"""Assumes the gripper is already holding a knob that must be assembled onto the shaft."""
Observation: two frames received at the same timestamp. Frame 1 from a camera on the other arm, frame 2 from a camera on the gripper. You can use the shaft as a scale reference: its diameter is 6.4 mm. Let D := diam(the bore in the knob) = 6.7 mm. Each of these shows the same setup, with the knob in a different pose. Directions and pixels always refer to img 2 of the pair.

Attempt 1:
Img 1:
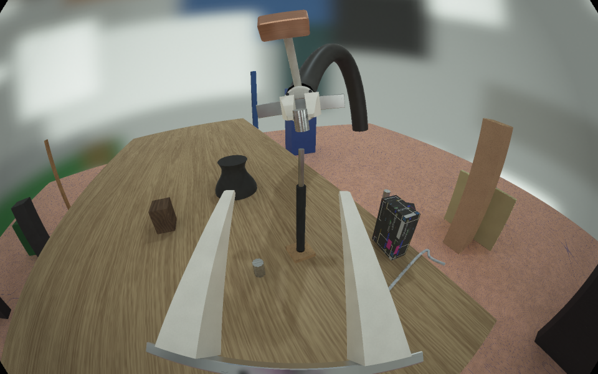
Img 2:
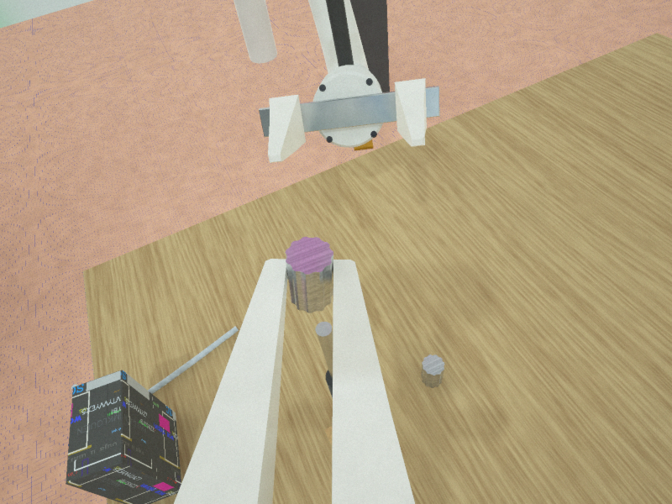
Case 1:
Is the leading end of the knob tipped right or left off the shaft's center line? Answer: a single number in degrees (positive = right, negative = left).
-8
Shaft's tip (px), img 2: (323, 328)

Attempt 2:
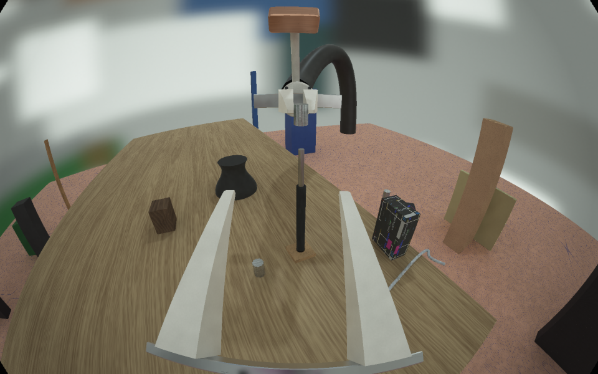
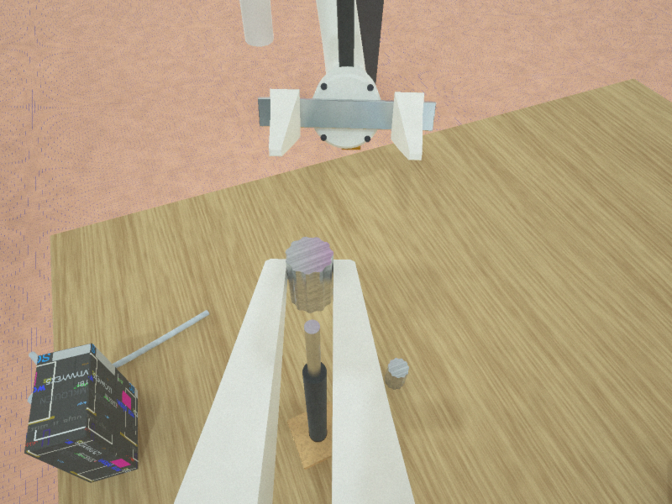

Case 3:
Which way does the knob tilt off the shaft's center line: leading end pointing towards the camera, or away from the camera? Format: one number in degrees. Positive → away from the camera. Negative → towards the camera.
-1

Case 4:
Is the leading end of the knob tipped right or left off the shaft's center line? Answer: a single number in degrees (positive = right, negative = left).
0
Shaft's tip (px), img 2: (312, 326)

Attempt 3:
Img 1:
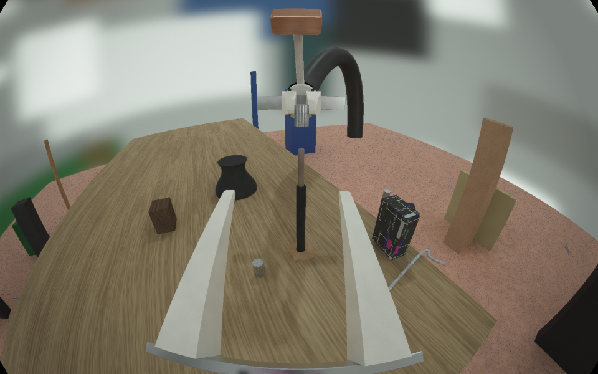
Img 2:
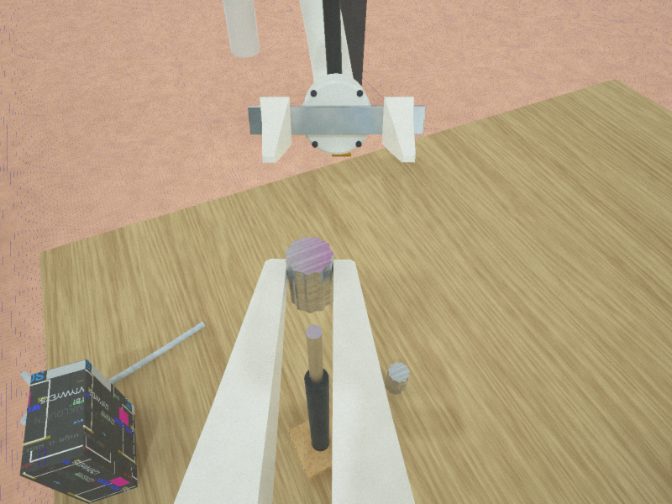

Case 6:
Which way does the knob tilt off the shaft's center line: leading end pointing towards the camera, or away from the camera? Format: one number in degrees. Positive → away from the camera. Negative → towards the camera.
0

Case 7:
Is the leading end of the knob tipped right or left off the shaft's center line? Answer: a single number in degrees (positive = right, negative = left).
0
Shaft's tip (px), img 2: (313, 331)

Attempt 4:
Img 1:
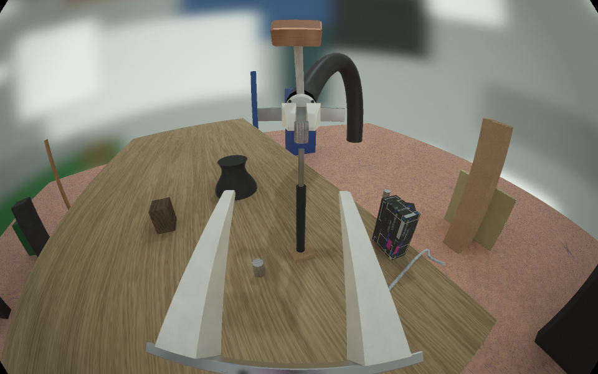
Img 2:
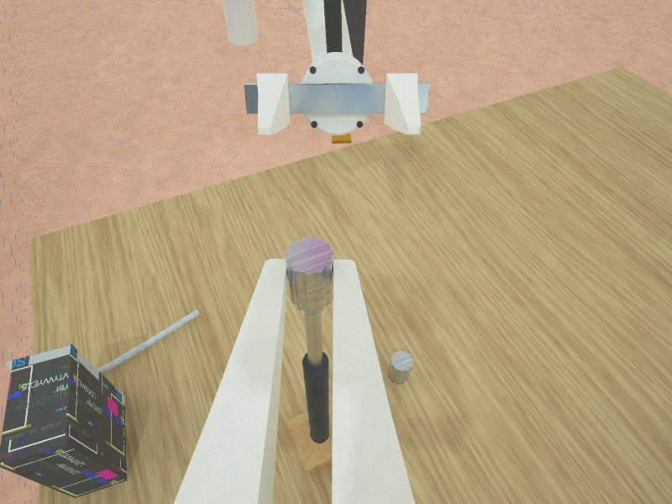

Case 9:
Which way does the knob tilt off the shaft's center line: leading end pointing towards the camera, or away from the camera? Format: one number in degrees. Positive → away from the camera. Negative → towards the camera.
0

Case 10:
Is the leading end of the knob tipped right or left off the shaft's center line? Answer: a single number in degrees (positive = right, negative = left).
0
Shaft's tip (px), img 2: (312, 307)

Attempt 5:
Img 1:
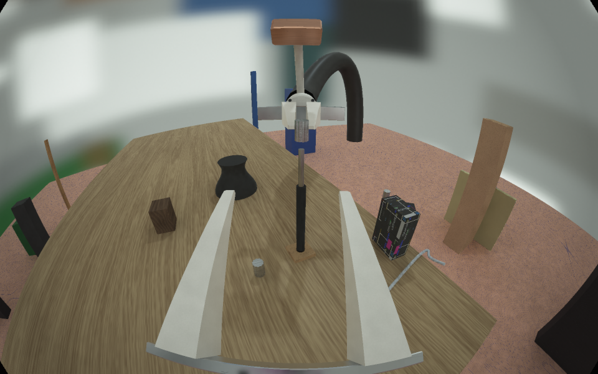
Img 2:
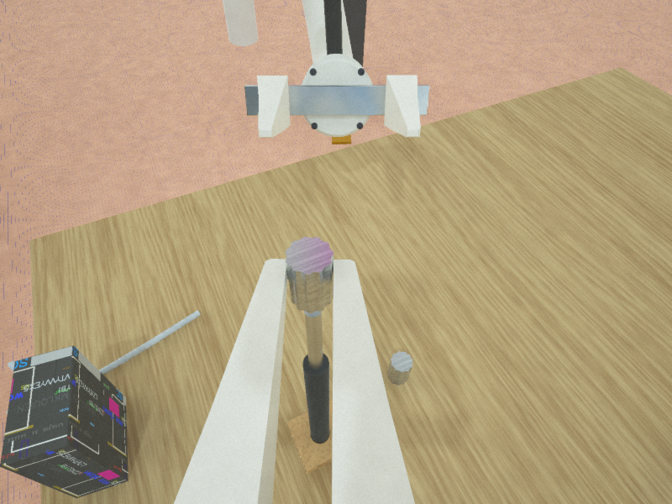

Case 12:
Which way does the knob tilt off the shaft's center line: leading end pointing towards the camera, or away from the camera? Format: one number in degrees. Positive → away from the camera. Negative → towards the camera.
0

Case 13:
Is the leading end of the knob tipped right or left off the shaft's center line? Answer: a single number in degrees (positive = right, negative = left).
0
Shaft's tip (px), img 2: (312, 309)

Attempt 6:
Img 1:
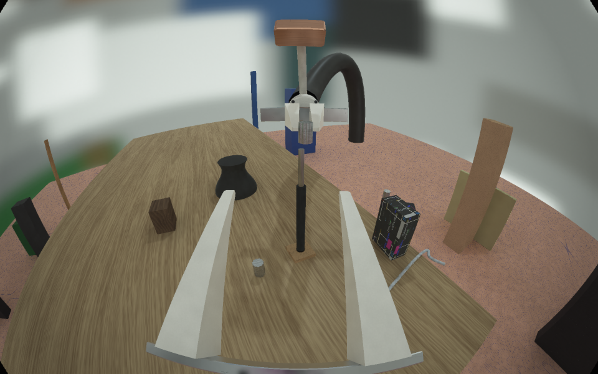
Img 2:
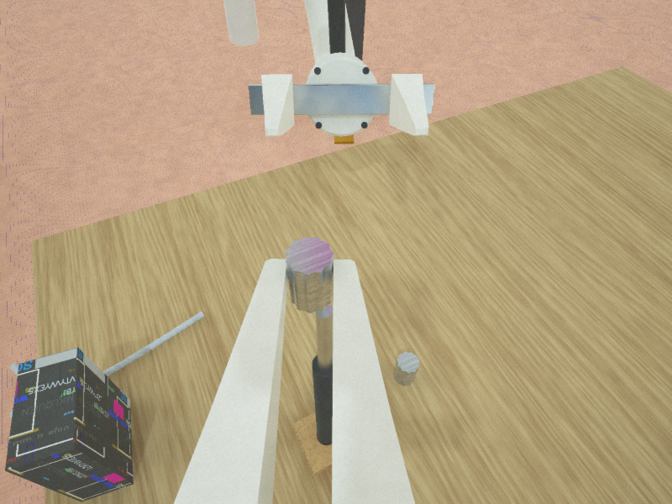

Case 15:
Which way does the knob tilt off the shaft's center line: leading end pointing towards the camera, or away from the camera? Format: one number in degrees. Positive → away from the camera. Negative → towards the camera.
0

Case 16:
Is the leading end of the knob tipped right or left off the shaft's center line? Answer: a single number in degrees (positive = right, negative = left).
0
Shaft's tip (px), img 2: (324, 310)
